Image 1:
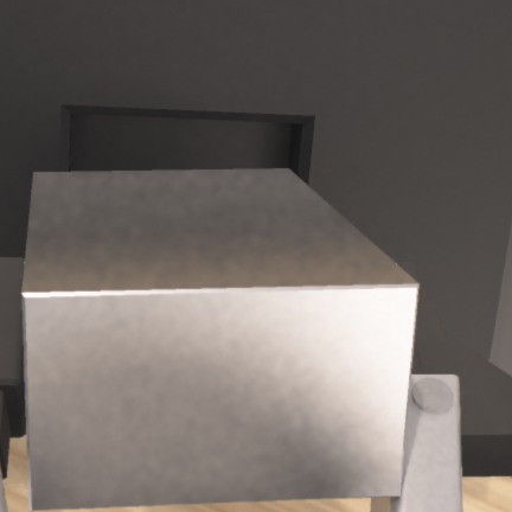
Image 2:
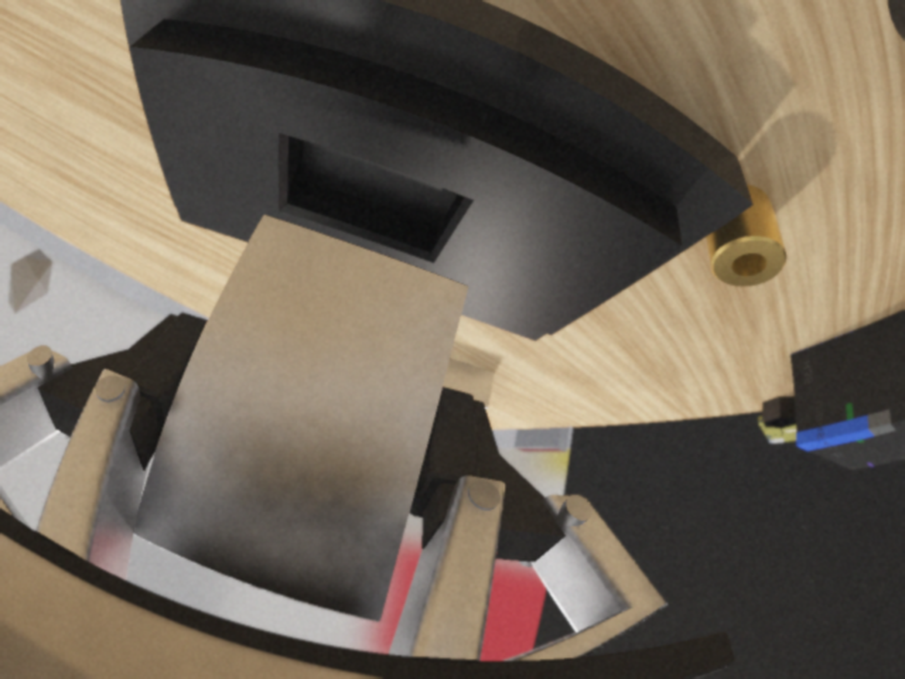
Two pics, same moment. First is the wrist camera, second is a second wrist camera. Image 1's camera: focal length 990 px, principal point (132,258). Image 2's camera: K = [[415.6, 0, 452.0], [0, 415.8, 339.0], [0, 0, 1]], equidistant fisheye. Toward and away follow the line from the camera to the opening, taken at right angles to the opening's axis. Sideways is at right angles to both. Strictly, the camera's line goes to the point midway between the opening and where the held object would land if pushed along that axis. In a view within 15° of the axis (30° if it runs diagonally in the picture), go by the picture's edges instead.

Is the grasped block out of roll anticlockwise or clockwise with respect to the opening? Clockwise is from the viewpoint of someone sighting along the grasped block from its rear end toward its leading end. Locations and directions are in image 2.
anticlockwise

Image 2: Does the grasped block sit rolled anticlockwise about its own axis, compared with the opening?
yes
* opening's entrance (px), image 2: (364,203)

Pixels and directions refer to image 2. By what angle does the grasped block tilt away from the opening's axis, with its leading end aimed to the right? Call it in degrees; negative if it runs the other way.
+2

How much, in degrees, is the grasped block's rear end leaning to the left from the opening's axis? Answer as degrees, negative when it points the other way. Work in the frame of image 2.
+2
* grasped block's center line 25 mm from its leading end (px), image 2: (312,400)
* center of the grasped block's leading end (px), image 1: (161,244)
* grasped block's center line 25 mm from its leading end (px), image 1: (181,298)
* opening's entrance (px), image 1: (183,191)
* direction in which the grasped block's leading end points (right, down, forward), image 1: [-0.08, -0.29, 0.95]

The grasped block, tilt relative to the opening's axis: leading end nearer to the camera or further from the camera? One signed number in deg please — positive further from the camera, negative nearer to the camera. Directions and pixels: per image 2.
0
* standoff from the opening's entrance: 20 mm

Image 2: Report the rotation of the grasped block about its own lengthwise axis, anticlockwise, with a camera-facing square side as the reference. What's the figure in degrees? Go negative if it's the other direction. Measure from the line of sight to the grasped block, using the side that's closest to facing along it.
+6
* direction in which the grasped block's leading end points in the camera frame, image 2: [0.23, -0.88, 0.41]
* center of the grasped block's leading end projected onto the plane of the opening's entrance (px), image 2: (388,200)
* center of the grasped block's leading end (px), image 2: (358,278)
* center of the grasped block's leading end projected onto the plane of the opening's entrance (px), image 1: (153,212)
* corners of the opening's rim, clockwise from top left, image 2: (285,140), (463,201), (429,258), (284,208)

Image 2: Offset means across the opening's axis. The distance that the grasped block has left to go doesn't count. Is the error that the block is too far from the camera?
No

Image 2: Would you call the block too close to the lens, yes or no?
Yes
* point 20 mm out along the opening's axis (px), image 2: (333,277)

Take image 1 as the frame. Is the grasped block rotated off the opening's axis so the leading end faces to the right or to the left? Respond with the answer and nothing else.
left

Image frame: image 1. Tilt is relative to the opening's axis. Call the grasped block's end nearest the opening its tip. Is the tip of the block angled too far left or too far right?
Too far left
